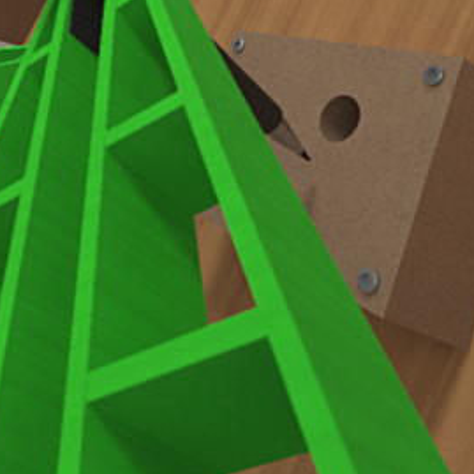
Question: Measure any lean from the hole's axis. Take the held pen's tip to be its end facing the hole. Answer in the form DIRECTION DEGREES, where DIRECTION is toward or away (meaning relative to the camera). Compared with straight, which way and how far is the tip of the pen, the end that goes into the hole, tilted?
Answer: away 4
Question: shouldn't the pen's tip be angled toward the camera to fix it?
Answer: yes
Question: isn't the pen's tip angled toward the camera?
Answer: no
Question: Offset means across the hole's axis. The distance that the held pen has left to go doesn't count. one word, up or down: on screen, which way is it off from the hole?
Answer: down
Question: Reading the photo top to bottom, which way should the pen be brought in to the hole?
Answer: Toward the top
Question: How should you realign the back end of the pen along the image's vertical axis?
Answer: Tilt it down
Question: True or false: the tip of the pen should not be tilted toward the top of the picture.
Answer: False
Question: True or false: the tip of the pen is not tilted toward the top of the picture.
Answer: True
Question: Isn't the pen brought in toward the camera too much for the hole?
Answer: Yes
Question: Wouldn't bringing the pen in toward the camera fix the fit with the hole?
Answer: No
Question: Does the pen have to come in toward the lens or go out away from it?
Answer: out
